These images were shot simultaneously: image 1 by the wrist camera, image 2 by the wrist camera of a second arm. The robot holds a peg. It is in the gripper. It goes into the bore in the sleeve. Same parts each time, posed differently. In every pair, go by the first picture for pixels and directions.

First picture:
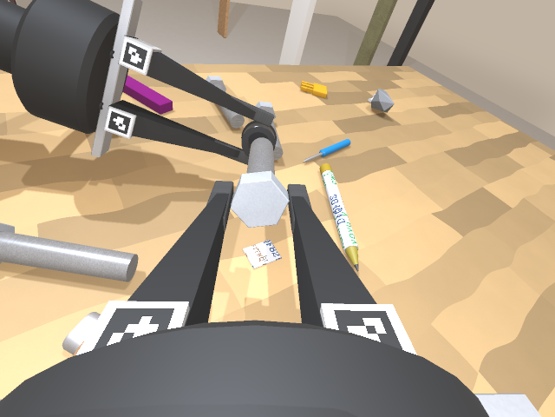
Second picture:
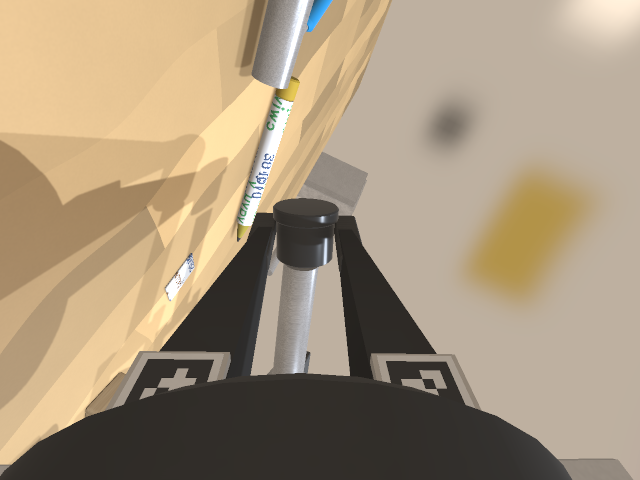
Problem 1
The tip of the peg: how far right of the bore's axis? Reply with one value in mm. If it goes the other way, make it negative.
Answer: 2.6

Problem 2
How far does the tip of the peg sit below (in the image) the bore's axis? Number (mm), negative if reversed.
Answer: 2.8
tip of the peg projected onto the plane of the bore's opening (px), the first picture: (261, 147)
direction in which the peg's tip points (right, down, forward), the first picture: [-0.05, -0.47, 0.88]

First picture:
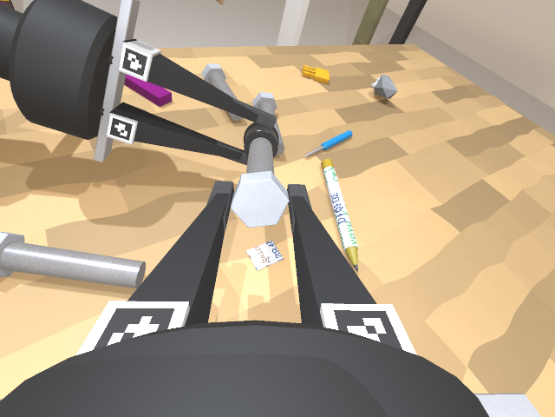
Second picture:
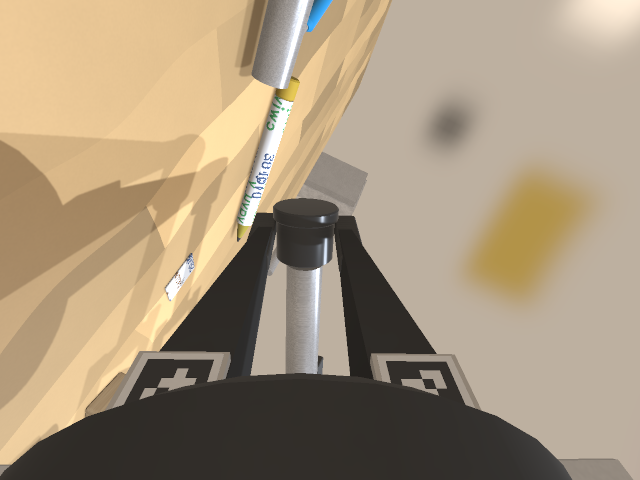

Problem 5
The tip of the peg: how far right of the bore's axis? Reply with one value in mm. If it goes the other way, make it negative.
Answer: 0.0

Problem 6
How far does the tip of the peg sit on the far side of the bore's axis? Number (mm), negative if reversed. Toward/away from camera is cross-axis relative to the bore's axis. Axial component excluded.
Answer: -0.2
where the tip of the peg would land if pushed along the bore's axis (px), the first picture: (260, 147)
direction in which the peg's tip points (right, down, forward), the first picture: [-0.06, -0.47, 0.88]

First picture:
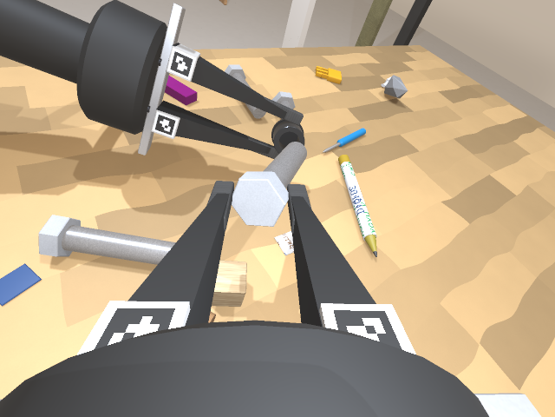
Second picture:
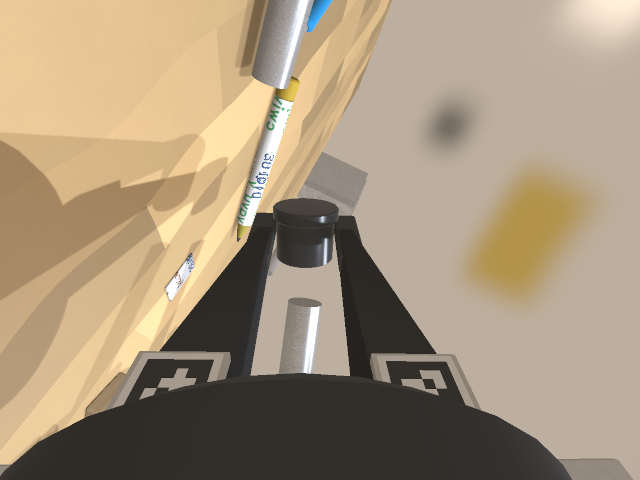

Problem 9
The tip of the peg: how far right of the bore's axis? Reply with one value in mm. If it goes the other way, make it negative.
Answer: 2.8

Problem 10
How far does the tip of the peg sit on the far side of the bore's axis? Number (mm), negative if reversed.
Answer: 1.0
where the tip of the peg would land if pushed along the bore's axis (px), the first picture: (292, 142)
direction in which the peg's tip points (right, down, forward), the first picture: [0.26, -0.43, 0.87]

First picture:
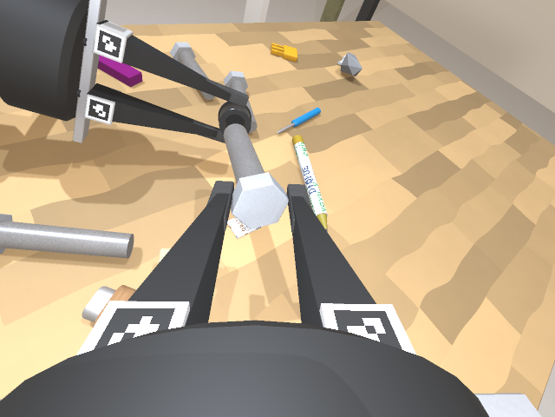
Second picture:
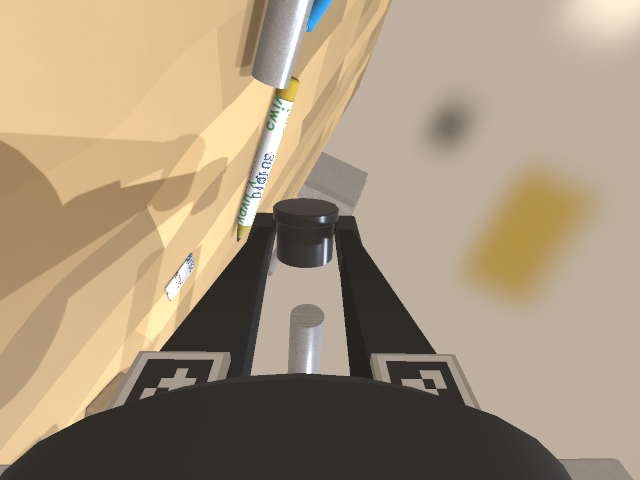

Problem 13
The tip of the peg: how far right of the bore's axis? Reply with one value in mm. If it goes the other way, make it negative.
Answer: -0.1

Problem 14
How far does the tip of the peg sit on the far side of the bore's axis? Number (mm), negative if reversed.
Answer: -2.6
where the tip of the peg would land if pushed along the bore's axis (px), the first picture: (234, 121)
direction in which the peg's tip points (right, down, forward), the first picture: [-0.27, -0.59, 0.76]

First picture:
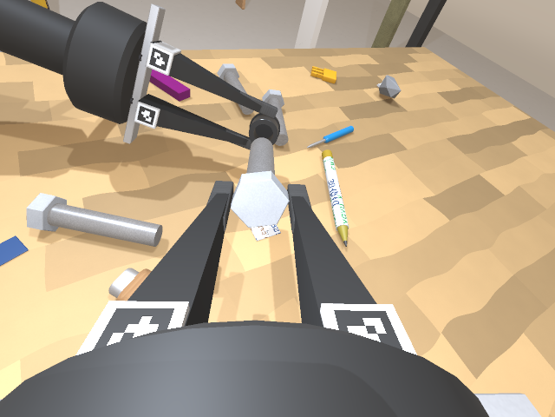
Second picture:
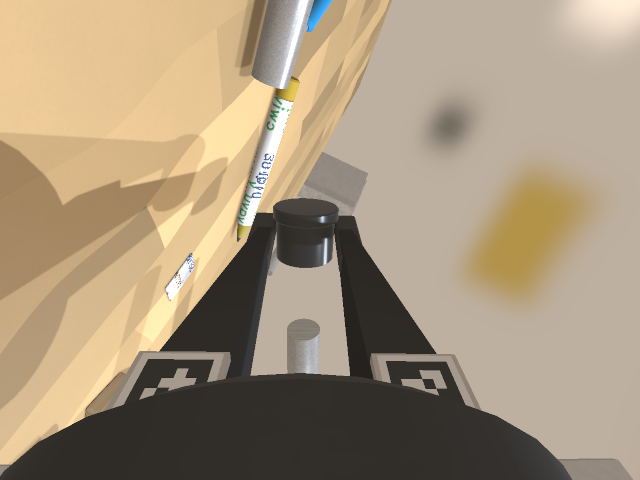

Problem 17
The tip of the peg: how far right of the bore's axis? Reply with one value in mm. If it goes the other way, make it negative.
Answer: 1.7
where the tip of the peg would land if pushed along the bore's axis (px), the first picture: (265, 134)
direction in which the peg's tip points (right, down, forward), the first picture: [-0.05, -0.47, 0.88]

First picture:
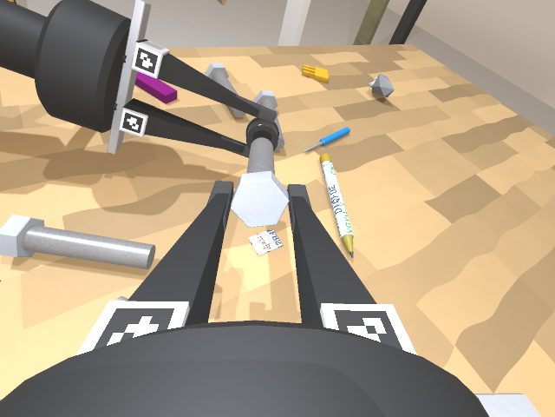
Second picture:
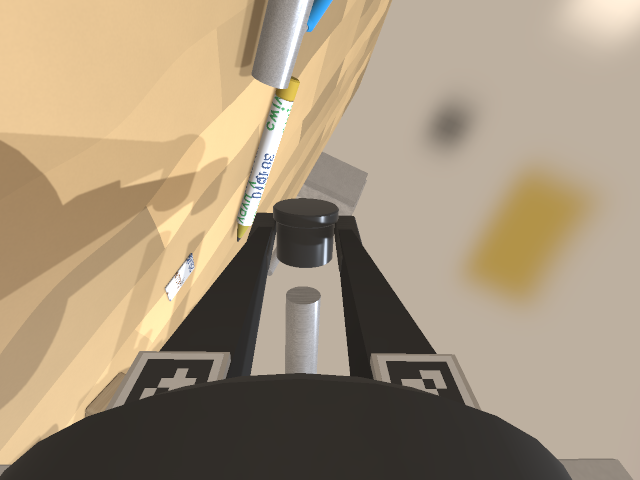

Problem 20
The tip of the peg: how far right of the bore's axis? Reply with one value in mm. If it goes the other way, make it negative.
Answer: 0.0

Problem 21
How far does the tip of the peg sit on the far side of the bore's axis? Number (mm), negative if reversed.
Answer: 0.0
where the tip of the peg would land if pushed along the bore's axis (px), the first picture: (262, 140)
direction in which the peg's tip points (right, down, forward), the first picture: [-0.05, -0.47, 0.88]
